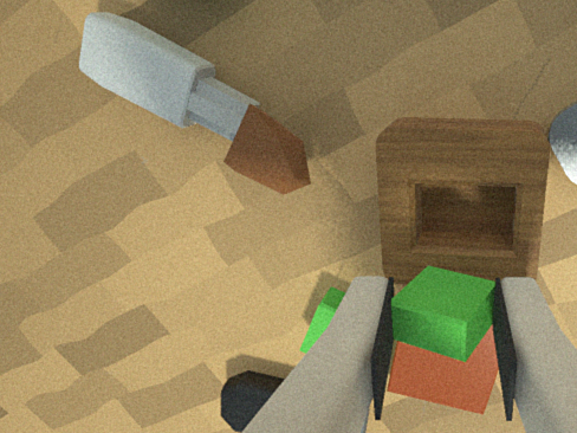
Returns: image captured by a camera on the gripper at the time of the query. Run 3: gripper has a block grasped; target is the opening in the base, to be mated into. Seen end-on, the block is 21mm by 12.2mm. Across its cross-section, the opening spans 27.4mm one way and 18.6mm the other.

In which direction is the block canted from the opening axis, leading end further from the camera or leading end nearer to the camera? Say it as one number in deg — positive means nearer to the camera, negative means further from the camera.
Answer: 5

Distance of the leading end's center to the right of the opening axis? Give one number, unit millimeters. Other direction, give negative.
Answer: 3.2

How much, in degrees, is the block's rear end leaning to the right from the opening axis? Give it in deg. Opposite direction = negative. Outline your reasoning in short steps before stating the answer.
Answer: Leading end at [462, 291]
20 mm back along its center line: [429, 328]
If it were straight, that would be at [456, 330]
The difference has a component of 26.9 px to the left
At about 4.02 px/mm, that's 26.9 / 4.02 = 6.7 mm
Its rear end leans asin(6.7 / 20) = 20° that way, so its leading end points to the right
Answer: -20

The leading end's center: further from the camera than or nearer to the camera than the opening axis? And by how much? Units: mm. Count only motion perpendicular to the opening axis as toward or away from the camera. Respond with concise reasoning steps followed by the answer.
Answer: Leading end at [462, 291], opening at [464, 219]
Gap along the axis ≈ 4.9 mm
Pushed straight in, it lands at [464, 282]
Its miss has a component of 62.2 px further from the camera
Scale that way ≈ 3.2 px/mm
Offset = 62.2 / 3.2 = 19.4 mm
Answer: Further, 19.4 mm

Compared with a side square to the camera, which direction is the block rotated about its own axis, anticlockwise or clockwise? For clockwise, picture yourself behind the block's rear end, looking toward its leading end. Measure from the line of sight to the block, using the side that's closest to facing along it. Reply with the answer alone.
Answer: Anticlockwise

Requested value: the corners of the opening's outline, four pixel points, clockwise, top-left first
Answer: [414, 184], [517, 188], [512, 252], [415, 247]

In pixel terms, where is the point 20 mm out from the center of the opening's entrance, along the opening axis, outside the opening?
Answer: [457, 250]
